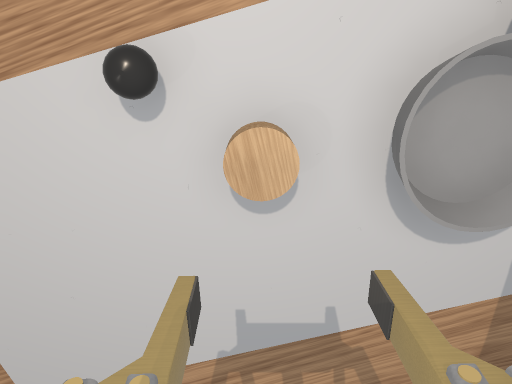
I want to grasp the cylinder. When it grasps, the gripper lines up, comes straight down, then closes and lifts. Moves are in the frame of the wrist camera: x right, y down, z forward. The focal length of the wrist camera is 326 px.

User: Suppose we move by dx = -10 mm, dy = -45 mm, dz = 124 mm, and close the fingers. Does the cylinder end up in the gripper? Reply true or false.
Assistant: true
